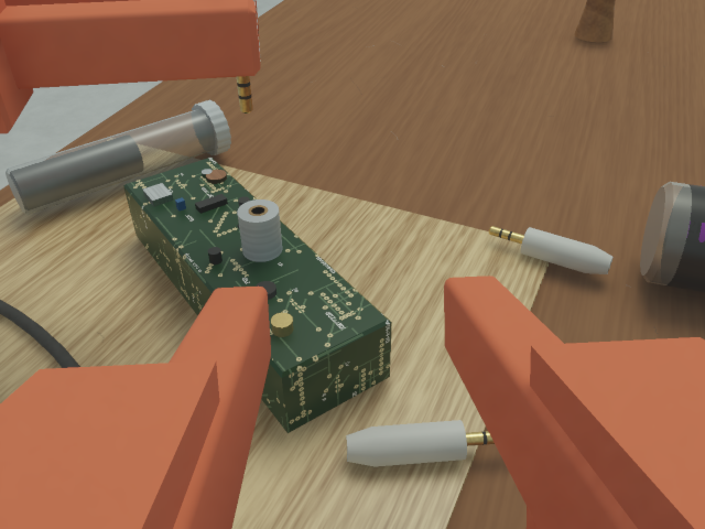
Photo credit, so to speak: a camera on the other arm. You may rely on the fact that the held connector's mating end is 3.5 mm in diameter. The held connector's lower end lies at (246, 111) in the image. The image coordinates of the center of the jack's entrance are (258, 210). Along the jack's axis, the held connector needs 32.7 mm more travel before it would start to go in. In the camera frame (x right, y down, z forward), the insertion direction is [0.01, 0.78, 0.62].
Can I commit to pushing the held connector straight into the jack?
Yes. It's lined up and straight, so slide it straight in.
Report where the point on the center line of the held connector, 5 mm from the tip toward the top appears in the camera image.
(244, 94)
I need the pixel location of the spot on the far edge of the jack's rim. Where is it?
(257, 206)
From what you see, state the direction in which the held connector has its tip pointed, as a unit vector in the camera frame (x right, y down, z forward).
[0.01, 0.78, 0.62]
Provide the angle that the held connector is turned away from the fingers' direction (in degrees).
90°
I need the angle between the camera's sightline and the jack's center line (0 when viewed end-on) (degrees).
57°
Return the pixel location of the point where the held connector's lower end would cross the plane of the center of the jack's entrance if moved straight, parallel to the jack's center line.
(258, 210)
